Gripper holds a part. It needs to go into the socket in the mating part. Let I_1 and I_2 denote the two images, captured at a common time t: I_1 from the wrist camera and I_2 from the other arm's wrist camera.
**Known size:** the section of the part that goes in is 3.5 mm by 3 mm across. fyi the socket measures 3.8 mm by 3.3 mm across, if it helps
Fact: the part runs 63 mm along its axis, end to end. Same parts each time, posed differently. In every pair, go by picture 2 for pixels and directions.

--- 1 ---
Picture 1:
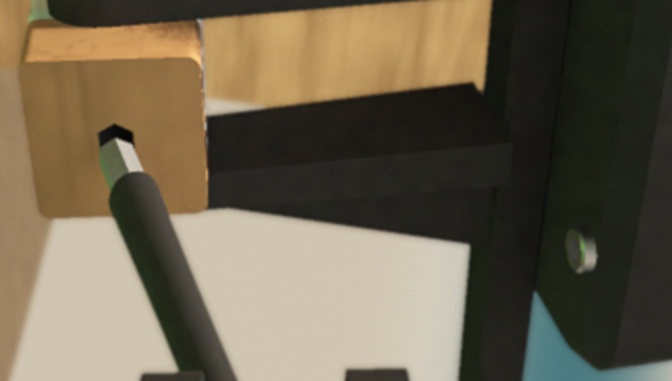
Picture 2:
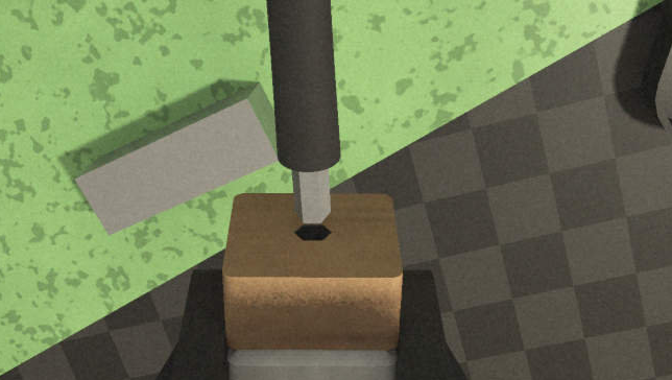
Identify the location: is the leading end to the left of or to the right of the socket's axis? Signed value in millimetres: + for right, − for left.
0.0

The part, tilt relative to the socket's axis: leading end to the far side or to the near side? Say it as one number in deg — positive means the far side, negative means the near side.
15

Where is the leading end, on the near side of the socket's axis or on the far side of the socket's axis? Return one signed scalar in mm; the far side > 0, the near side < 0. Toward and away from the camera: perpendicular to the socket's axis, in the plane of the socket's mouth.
0.0

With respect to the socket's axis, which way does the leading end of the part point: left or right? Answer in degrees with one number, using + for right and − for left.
3
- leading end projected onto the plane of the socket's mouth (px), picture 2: (312, 232)
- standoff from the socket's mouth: 2.2 mm

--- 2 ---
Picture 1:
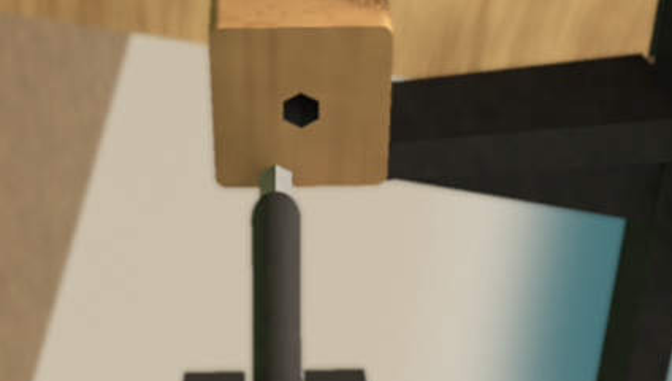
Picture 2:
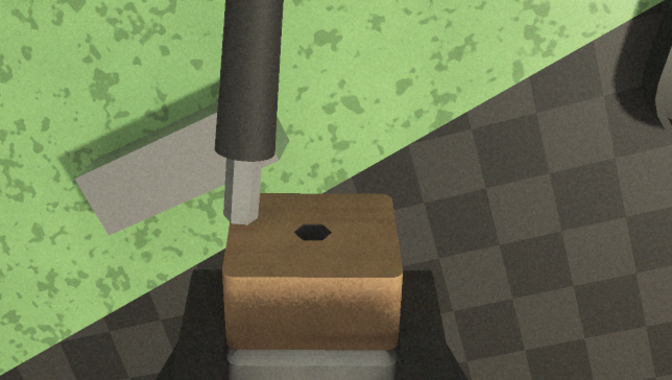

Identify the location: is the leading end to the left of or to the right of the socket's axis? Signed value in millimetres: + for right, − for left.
-7.2

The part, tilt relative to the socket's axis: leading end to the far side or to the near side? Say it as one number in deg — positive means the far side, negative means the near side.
0

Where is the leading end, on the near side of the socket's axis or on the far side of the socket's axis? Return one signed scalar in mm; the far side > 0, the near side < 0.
2.8

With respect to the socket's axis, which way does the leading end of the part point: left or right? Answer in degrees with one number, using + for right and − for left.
-5
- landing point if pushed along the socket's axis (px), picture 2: (240, 219)
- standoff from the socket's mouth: 0.3 mm
